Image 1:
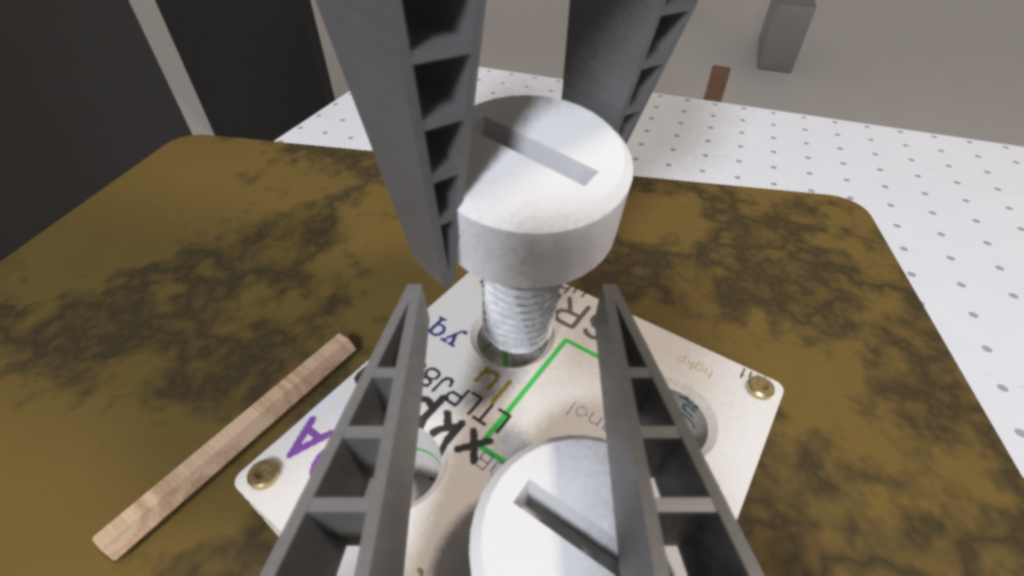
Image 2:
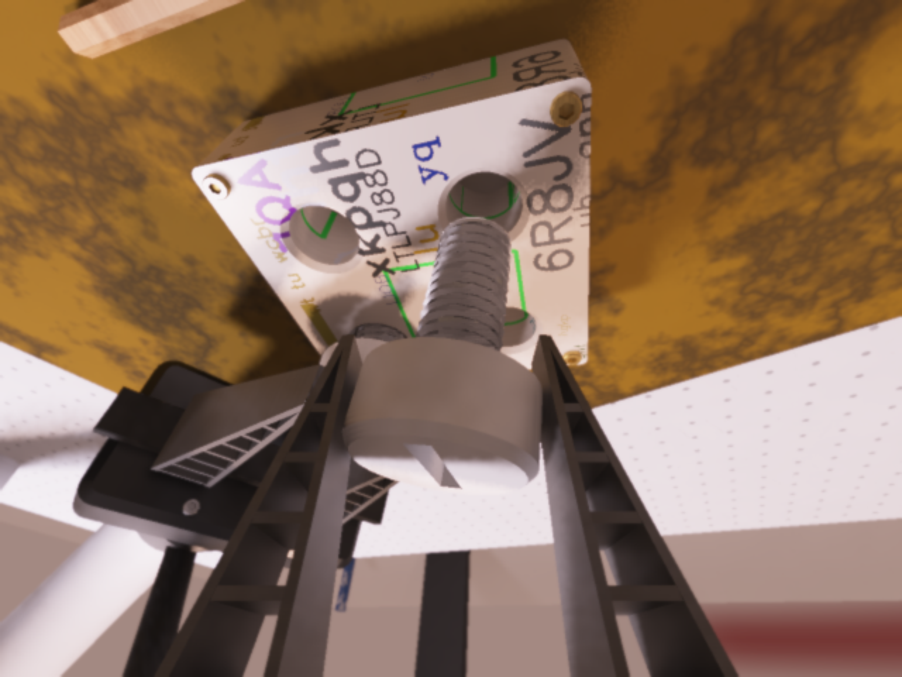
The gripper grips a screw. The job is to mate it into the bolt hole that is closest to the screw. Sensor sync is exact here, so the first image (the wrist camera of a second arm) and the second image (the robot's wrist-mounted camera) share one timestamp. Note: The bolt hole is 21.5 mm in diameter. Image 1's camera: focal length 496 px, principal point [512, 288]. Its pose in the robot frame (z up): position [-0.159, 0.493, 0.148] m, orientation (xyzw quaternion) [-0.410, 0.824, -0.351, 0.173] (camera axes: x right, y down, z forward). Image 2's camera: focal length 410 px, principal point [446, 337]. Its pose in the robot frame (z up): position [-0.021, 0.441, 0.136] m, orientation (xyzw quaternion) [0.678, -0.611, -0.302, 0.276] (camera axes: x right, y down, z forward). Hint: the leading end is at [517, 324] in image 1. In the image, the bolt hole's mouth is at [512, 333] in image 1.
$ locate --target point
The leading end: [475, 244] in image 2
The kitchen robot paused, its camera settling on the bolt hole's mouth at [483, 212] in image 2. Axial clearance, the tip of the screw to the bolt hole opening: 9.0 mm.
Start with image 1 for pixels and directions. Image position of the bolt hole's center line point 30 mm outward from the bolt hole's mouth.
[512, 257]

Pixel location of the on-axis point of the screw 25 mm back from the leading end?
[522, 269]

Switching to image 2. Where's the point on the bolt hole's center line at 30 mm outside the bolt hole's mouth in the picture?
[482, 284]

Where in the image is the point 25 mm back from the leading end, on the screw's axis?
[462, 318]

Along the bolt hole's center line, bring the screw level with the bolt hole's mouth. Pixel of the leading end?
[476, 225]

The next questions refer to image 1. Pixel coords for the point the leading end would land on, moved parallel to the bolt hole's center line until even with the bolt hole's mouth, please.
[517, 344]

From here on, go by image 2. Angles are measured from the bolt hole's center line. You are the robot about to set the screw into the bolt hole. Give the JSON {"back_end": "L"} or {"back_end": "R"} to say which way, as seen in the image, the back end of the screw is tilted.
{"back_end": "L"}

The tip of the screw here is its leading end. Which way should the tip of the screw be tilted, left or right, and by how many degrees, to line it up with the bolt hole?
Left, 6 degrees

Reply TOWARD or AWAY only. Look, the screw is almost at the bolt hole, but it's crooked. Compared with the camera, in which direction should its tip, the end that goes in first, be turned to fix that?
AWAY

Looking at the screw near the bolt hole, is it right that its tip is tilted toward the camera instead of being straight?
Yes

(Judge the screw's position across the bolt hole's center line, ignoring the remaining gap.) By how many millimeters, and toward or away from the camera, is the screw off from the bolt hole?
4.1 mm away from the camera.
